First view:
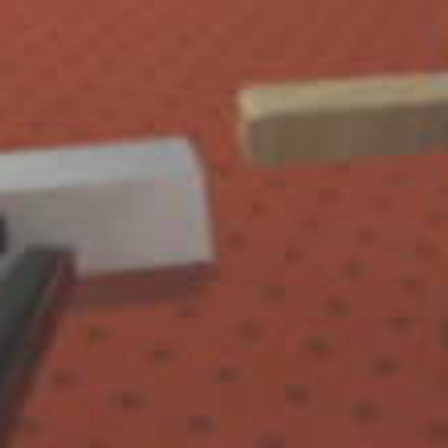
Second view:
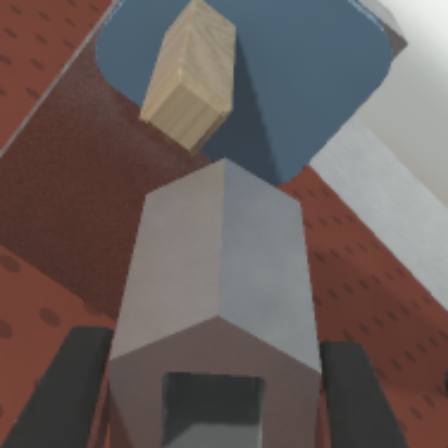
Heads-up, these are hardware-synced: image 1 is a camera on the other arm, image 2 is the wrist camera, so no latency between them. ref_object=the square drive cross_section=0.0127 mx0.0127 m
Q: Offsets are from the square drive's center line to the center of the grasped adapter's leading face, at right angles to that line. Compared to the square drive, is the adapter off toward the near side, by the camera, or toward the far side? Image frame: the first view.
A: Toward the near side, 8.8 mm.
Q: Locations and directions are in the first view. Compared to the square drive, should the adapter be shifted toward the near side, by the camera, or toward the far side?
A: Toward the far side, 8.8 mm.
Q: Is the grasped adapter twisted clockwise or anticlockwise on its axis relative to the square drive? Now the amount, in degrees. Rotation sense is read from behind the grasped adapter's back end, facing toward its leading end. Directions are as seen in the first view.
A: Anticlockwise, 36°
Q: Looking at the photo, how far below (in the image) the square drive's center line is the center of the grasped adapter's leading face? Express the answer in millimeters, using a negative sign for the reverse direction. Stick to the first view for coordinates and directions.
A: 16.7
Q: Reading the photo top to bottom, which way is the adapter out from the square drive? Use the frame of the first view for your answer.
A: Toward the bottom
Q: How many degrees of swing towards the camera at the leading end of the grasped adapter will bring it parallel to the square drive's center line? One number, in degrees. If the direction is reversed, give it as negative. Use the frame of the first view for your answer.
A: 0
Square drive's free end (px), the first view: [243, 127]
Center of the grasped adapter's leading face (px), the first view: [195, 217]
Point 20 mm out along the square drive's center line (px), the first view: [145, 135]
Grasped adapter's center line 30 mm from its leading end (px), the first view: [37, 234]
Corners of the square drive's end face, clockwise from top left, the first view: [238, 93], [250, 117], [248, 163], [235, 137]
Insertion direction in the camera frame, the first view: [0.96, -0.08, 0.28]
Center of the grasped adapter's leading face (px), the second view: [220, 236]
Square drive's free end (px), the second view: [184, 117]
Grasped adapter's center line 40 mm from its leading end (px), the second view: [214, 373]
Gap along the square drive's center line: 13.1 mm
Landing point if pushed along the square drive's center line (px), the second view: [222, 204]
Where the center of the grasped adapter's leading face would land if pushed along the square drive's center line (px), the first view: [261, 211]
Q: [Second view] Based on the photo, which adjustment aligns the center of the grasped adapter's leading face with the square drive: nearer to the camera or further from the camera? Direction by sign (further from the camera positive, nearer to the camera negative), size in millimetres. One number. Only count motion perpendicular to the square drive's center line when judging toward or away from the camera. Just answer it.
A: -16.7
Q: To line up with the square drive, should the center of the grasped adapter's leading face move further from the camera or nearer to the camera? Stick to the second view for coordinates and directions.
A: Nearer
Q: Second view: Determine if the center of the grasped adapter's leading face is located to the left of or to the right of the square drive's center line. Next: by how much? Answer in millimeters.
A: Right, 8.8 mm
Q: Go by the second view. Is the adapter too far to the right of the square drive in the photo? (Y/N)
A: Y
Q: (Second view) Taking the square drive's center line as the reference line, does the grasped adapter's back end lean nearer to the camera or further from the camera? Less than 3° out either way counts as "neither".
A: neither
